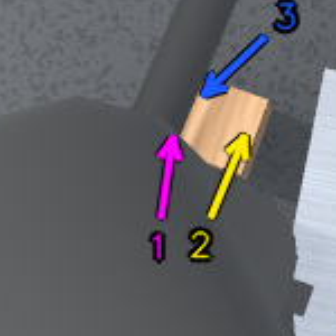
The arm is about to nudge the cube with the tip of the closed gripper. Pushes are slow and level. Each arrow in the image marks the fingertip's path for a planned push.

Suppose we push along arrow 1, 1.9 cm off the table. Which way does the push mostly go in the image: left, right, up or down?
up

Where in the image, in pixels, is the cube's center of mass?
[220, 127]

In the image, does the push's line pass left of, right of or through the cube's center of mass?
Left of it

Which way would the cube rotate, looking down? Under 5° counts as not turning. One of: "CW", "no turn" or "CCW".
CW
